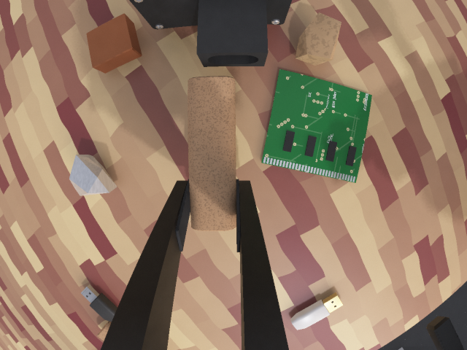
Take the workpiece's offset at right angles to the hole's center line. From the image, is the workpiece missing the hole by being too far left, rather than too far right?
Yes
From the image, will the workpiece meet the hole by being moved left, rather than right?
No
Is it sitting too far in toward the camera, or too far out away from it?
Too far out away from it
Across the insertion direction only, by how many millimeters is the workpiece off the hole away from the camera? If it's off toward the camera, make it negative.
+6.8 mm
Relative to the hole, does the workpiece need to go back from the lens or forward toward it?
Forward toward the lens, 6.8 mm.
